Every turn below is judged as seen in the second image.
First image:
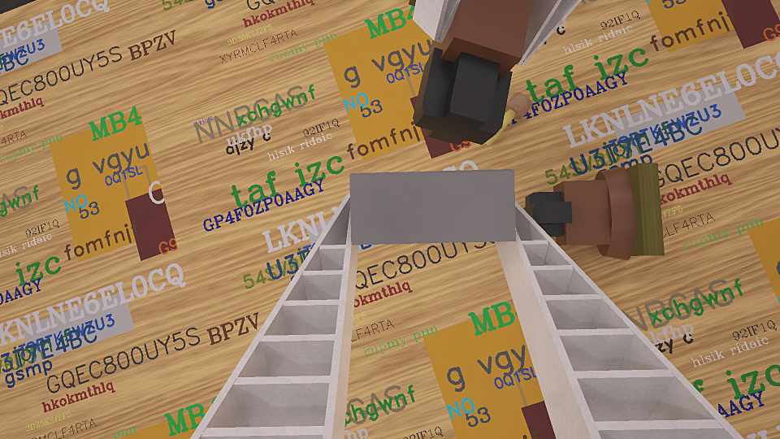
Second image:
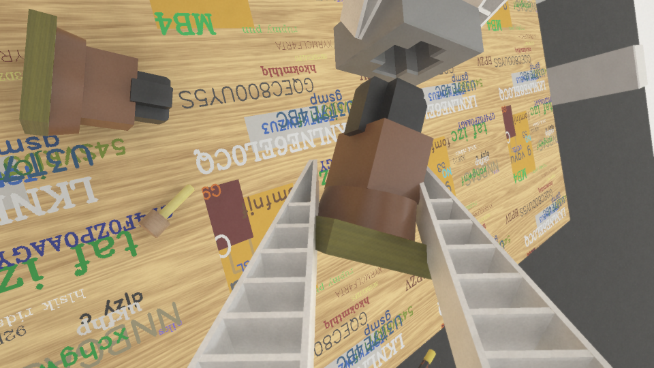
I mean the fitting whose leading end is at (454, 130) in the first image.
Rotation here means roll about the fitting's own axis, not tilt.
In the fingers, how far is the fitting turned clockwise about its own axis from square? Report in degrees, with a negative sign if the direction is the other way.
25
